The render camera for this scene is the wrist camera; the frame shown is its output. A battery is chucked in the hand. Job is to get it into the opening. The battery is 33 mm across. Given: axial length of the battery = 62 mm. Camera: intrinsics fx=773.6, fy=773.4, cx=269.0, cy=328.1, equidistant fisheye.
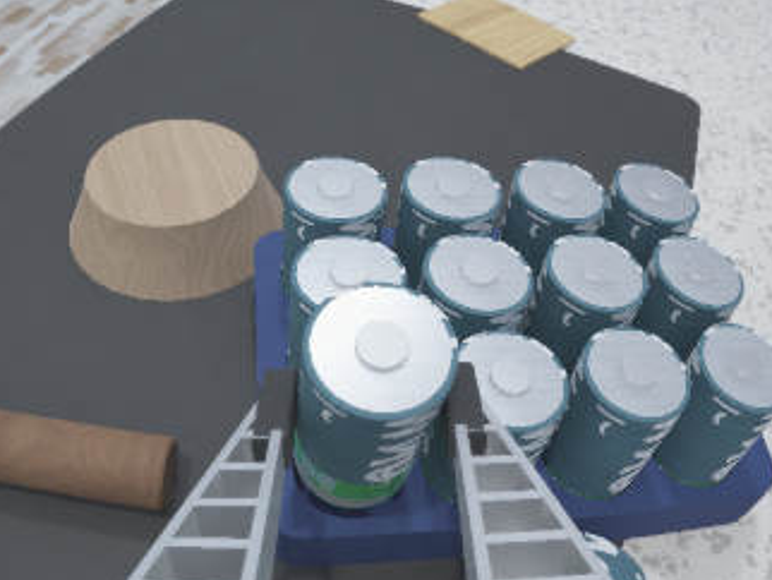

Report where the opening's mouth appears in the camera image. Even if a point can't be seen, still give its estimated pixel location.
(350, 466)
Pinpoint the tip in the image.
(353, 452)
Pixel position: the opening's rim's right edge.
(407, 476)
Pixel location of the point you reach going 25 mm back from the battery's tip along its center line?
(363, 416)
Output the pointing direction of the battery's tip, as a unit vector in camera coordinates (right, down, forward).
[0.00, 0.50, 0.87]
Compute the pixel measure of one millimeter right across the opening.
3.4
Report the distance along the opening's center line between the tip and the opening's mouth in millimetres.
12.8 mm
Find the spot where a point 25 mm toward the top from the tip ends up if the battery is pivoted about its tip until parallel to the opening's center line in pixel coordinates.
(362, 401)
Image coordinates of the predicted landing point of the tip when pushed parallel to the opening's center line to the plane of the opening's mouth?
(349, 474)
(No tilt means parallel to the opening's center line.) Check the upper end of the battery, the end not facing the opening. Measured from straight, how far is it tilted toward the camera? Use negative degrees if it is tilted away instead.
10°
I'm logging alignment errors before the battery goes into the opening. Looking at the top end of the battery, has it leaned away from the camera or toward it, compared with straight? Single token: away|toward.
toward
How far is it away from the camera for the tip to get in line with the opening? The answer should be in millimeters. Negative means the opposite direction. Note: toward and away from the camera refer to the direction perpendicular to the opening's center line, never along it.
+2.8
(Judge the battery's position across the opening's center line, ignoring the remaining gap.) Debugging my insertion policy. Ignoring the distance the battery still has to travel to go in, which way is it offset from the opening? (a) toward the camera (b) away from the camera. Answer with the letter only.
a
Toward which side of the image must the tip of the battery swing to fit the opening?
Right
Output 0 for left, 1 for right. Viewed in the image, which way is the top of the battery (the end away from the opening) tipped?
1
